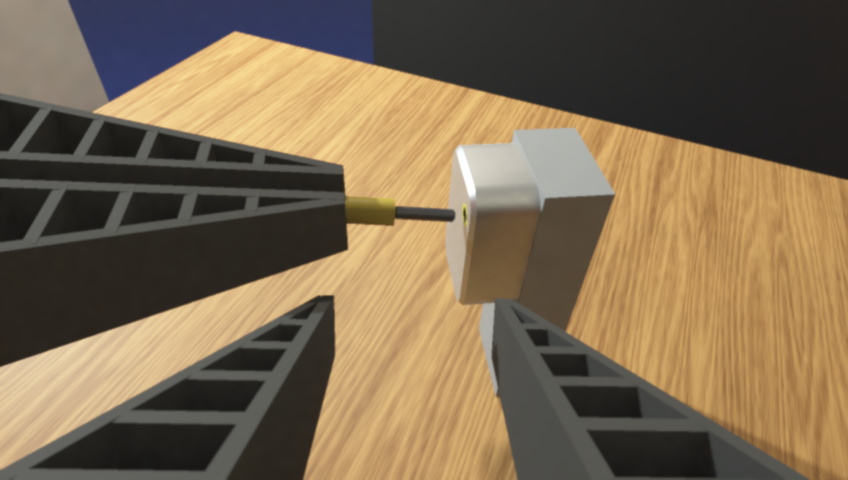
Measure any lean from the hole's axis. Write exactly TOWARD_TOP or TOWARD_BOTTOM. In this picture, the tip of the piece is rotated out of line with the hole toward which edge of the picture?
TOWARD_BOTTOM
